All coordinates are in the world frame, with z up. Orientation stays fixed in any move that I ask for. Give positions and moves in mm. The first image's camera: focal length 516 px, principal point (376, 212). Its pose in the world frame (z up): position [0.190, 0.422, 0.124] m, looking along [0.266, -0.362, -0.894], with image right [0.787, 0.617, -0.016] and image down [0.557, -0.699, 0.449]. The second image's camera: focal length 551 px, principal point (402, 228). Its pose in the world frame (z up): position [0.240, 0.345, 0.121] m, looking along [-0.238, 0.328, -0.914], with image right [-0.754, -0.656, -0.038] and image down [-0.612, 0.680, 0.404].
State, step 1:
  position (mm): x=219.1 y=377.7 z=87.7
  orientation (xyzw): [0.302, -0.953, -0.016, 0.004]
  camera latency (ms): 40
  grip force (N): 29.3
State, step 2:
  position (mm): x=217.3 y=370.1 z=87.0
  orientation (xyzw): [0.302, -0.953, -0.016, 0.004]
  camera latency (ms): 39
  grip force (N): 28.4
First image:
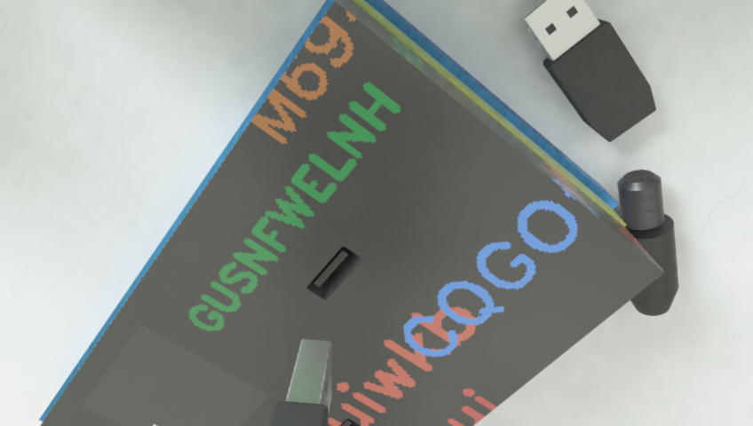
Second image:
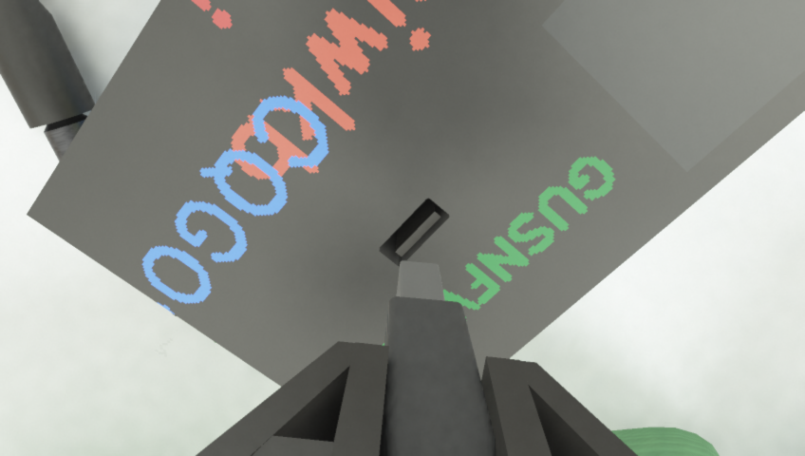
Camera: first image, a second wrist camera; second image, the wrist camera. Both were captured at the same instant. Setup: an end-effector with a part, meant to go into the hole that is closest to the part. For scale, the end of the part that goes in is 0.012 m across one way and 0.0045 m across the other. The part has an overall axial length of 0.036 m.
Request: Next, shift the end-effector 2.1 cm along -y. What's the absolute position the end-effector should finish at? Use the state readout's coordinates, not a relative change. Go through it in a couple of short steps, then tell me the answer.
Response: Now at x=217.3 y=370.1 z=87.0
Move by x=0.0 y=-21.0 z=0.0
x: 217.3 + 0.0 = 217.3
y: 370.1 - 21.0 = 349.1
z: 87.0 + 0.0 = 87.0
So: x=217.3 y=349.1 z=87.0

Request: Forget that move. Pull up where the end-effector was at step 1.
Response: x=219.1 y=377.7 z=87.7
